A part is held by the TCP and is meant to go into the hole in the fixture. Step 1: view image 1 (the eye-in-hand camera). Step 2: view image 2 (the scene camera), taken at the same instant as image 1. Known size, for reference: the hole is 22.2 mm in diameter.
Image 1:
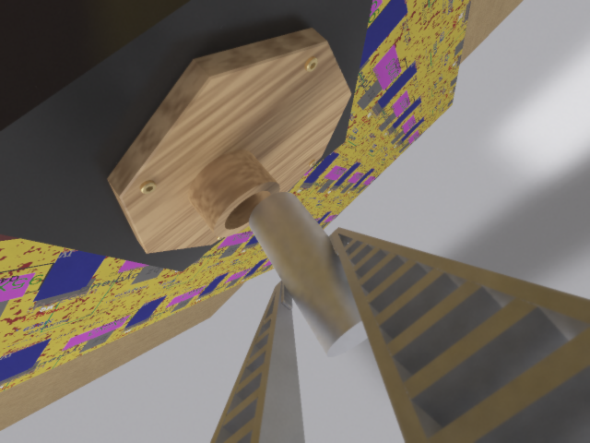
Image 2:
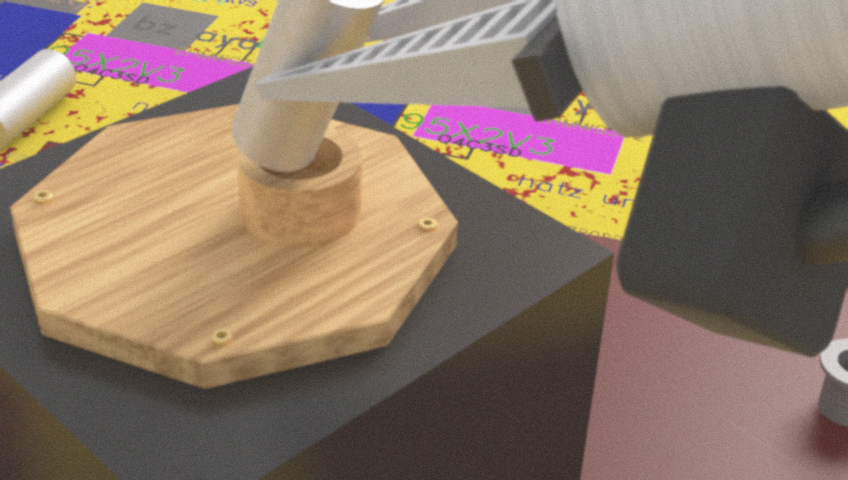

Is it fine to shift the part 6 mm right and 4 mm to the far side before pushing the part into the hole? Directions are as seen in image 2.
No. Swing the part's back end 17.6 degrees left and 13.3 degrees to the far side, pivoting on its leading end. Then make that move, and push it straight in.
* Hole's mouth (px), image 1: [248, 210]
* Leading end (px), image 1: [274, 214]
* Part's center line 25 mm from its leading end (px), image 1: [307, 261]
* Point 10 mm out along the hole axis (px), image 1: [263, 229]
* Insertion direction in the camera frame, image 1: [-0.63, -0.74, 0.25]
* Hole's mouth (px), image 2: [299, 155]
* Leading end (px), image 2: [274, 138]
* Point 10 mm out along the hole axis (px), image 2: [298, 122]
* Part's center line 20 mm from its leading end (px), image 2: [297, 81]
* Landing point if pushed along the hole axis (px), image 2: [275, 164]
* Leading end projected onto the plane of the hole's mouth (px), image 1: [262, 200]
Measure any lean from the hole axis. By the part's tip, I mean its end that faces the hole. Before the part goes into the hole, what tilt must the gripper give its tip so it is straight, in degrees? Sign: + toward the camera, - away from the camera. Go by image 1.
+21.4°
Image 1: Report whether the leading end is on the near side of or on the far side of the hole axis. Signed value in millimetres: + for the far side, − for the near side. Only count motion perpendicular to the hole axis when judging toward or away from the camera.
1
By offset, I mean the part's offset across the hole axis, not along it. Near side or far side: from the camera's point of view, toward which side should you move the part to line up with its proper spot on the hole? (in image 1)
Near side
